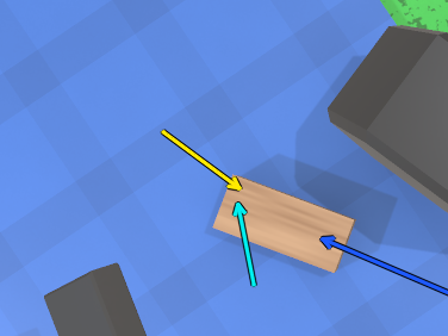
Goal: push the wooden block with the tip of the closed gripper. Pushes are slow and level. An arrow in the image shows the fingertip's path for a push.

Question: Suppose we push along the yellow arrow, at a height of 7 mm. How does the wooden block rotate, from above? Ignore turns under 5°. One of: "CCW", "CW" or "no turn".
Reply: no turn
